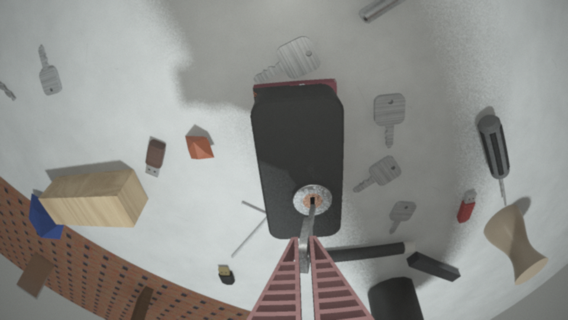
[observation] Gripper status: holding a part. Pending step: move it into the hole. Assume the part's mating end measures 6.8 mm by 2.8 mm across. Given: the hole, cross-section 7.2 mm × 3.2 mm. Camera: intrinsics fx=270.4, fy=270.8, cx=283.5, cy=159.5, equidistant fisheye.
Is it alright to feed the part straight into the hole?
No. Swing the part's tail end 10 deg to the right, pivoting on its tip. Move the part 6 mm further from the camera. Then push it straight in.

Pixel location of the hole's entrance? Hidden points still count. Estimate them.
(312, 201)

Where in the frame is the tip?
(313, 205)

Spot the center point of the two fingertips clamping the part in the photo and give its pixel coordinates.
(304, 245)

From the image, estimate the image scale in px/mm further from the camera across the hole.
1.2

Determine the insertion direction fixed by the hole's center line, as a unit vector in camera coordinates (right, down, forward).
[0.01, -0.50, 0.87]

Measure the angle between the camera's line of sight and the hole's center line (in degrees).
39 deg

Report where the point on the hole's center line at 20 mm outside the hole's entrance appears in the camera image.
(315, 222)

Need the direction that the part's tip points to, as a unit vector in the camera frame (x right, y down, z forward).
[0.19, -0.49, 0.85]

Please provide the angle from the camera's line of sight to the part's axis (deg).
40 deg

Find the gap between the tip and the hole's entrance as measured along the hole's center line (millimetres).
11 mm
